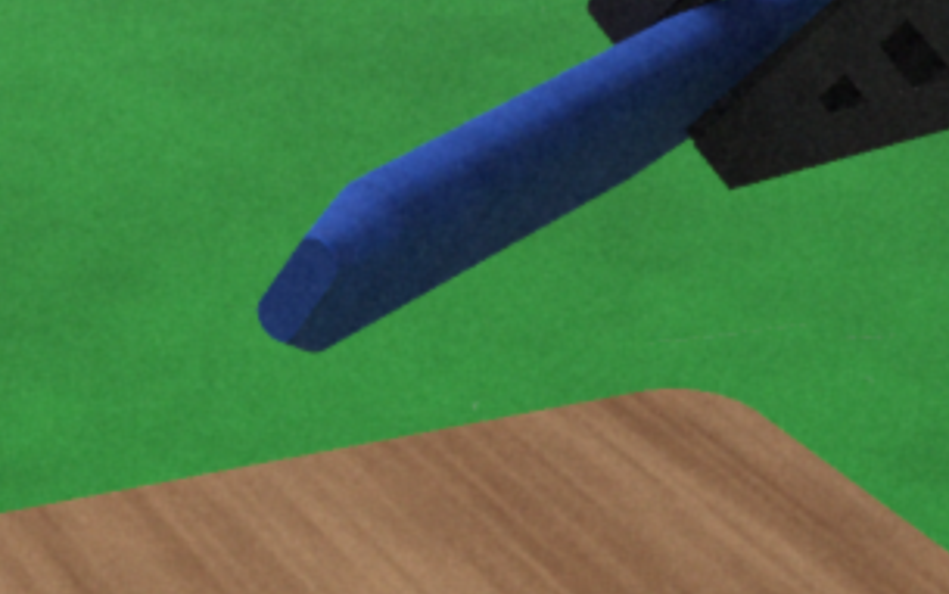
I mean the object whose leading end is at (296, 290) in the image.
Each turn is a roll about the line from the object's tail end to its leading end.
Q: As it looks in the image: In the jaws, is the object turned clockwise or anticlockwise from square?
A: anticlockwise
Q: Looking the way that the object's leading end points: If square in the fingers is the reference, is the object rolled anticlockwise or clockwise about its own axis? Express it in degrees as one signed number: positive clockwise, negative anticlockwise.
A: 7.6
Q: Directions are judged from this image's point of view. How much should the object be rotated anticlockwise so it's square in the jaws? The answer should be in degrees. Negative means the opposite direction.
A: -7.6
